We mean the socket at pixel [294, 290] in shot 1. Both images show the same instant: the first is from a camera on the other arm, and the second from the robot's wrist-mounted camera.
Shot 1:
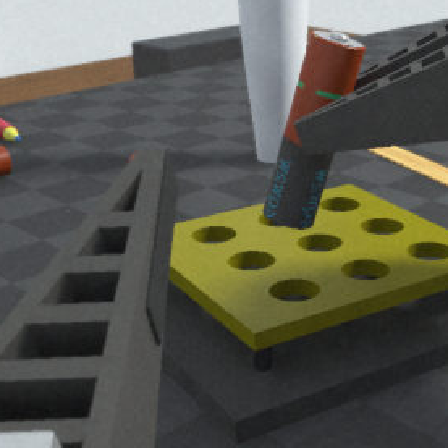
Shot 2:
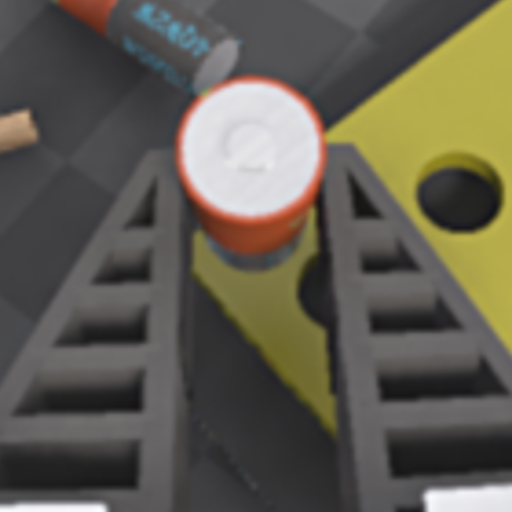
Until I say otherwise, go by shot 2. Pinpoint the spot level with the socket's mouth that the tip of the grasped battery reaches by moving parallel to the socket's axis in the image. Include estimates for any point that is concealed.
[262, 290]

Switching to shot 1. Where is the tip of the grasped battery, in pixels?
[287, 218]

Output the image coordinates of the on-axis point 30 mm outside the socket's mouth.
[292, 194]

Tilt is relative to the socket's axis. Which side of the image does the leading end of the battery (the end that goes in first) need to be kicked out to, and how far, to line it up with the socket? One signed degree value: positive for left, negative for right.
-16°

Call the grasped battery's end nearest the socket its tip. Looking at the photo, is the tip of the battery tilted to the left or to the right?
To the left.

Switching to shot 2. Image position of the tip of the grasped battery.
[253, 221]

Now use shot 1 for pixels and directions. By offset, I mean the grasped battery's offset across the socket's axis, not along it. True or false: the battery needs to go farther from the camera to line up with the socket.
True

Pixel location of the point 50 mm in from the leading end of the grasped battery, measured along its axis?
[338, 38]

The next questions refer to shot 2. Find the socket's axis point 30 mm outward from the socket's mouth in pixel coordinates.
[347, 211]

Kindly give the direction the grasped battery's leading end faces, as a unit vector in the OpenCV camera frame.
[0.00, 0.11, 0.99]

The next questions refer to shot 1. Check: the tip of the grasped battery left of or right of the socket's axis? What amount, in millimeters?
left, 1.6 mm

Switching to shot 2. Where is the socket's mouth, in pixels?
[343, 287]

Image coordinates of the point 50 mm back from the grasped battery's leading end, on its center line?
[250, 148]

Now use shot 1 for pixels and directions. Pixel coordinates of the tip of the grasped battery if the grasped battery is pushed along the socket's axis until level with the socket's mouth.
[289, 310]
